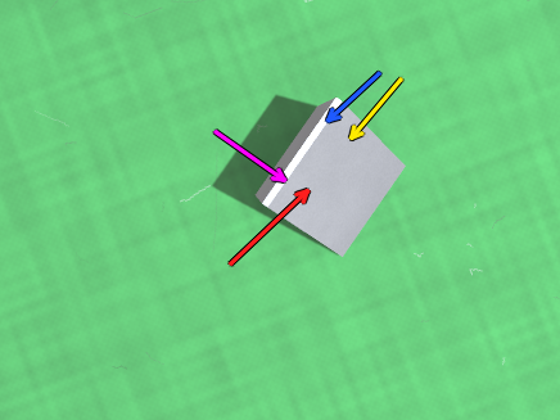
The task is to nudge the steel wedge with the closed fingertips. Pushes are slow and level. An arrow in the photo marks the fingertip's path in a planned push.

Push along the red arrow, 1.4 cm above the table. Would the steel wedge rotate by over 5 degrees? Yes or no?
No
